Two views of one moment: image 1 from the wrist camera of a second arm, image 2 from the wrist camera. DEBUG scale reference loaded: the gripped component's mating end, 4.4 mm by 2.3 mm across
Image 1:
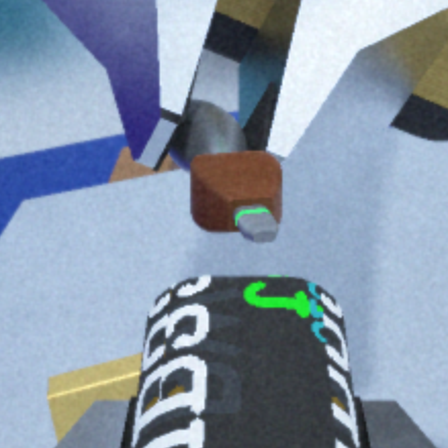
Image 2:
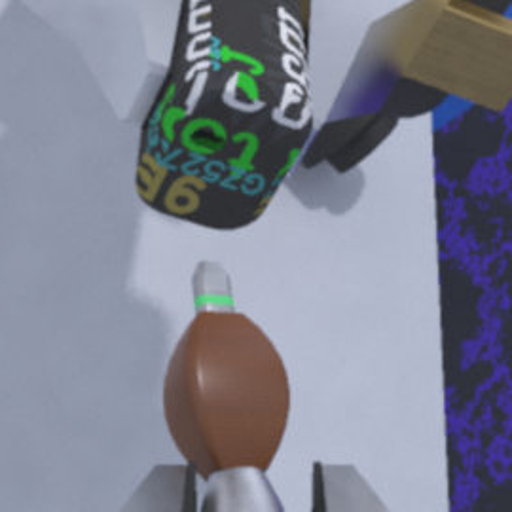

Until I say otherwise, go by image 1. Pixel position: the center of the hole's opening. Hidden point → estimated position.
(278, 351)
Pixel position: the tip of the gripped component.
(264, 237)
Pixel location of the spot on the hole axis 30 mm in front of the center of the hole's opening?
(271, 180)
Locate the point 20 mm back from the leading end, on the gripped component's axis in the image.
(227, 176)
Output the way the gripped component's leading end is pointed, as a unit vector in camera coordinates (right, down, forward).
[0.23, 0.16, -0.96]
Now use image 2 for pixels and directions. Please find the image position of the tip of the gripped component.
(208, 264)
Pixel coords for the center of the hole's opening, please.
(208, 141)
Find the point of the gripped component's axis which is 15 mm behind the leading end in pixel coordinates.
(226, 395)
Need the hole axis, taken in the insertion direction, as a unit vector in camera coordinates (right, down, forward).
[-0.02, -0.55, 0.83]
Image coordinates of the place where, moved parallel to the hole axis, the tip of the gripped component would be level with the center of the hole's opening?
(211, 150)
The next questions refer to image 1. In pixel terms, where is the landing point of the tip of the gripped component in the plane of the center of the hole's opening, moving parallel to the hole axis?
(268, 361)
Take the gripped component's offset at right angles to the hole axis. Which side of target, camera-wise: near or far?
Far.
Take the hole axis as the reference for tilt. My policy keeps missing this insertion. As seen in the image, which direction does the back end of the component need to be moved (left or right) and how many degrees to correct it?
Right, 13.6 degrees
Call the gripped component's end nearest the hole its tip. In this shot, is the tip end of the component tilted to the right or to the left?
It's tilted to the right.
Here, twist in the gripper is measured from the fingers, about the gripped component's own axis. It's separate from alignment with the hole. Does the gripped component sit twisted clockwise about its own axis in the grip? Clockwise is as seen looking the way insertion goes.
Yes
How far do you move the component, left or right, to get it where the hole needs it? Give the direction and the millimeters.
1.0 mm right
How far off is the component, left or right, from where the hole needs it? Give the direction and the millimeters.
1.0 mm left
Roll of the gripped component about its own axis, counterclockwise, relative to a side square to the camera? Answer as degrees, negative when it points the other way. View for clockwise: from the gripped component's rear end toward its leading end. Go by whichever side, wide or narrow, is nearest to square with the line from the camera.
29.7
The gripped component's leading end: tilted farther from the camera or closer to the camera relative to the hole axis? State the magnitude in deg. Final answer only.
11.2° closer
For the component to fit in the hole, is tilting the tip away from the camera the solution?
Yes
